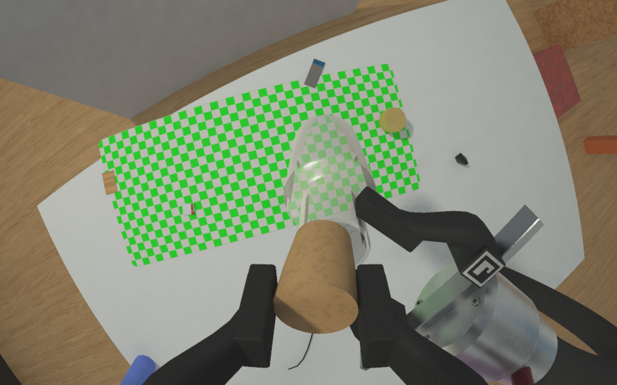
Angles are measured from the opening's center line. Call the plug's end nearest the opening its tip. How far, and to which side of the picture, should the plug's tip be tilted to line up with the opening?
5.2° to the left

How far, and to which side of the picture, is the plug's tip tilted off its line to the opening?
5.2° to the right

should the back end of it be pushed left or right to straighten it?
right

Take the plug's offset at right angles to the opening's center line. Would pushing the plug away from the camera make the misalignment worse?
No

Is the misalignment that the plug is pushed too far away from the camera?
No

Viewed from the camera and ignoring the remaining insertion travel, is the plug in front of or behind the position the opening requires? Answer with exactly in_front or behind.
in_front

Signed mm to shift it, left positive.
-5 mm

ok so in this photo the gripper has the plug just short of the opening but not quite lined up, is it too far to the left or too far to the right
too far to the left

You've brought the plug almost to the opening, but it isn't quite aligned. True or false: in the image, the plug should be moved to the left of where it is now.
False

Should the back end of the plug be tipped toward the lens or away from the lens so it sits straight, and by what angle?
Toward the lens, 2.6°
